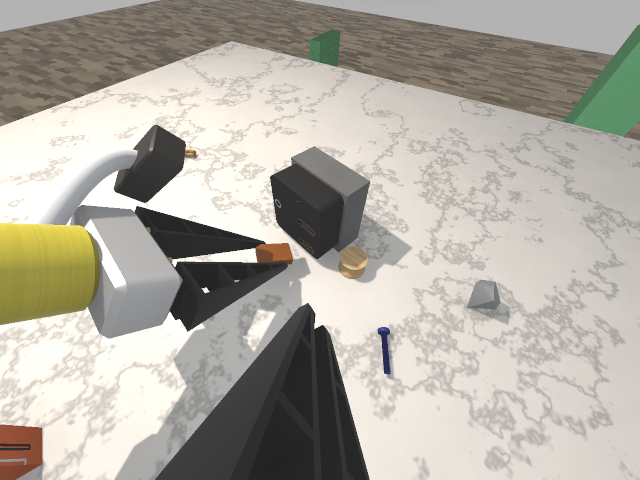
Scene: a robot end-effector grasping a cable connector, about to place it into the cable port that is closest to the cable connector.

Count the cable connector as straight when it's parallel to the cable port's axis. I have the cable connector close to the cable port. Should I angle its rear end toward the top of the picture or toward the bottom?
Bottom
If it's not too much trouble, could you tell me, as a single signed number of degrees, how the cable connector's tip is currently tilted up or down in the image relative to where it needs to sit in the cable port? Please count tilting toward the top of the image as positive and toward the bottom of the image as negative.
-30.5°
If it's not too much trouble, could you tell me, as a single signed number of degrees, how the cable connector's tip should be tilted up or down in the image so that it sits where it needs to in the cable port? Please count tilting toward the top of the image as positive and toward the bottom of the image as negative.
+30.5°
